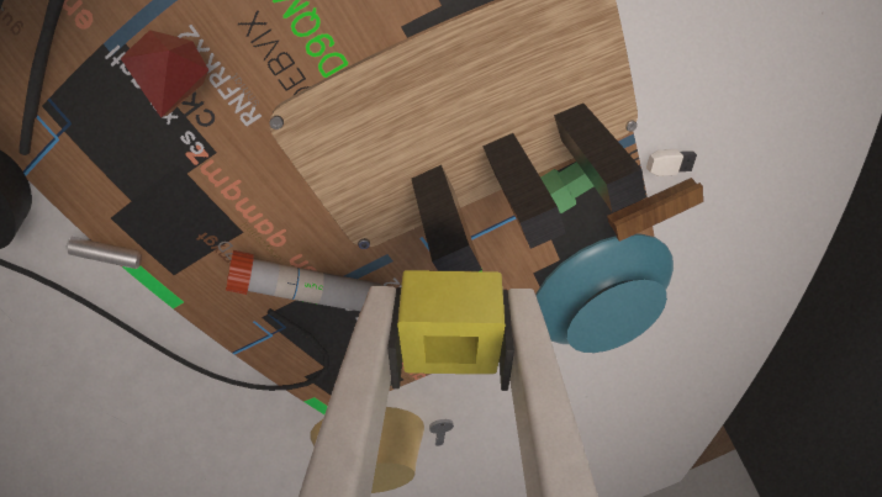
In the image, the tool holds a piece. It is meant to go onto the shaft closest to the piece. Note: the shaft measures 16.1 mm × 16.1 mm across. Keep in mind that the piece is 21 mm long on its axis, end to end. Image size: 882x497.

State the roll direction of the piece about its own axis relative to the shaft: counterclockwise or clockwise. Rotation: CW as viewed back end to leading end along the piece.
Clockwise
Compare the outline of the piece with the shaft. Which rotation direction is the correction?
Counterclockwise
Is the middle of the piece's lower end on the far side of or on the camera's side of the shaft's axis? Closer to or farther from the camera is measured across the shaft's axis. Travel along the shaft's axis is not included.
Camera's side
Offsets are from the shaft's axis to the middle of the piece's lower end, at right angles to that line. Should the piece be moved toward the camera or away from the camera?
away from the camera
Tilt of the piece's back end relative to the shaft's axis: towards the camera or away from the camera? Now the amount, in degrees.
Away, 2°
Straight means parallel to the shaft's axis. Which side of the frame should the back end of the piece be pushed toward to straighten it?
Right
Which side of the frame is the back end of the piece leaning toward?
Left
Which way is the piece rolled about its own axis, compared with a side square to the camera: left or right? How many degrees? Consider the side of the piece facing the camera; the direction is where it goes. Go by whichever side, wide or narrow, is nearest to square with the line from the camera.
0°
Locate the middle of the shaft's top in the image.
(457, 266)
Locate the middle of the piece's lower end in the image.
(451, 300)
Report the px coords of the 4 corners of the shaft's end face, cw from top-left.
(431, 261), (469, 245), (482, 270), (447, 285)
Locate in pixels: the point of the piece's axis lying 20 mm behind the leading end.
(450, 347)
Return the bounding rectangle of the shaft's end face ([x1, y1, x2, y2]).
[431, 245, 482, 285]
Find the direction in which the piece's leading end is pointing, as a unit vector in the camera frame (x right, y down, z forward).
[0.00, -0.72, 0.69]
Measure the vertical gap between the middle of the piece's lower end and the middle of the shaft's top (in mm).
22.7 mm
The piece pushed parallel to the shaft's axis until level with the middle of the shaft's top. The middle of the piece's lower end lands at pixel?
(439, 257)
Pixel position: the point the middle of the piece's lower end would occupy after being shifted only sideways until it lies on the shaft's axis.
(470, 308)
